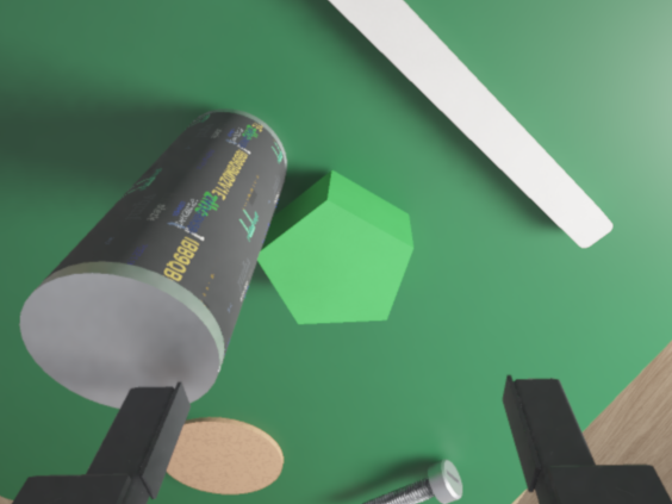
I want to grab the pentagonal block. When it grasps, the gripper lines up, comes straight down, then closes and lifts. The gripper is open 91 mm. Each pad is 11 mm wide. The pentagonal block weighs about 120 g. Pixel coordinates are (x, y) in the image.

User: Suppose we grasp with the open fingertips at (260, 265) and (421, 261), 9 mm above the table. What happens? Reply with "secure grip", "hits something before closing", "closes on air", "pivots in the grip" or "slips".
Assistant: secure grip
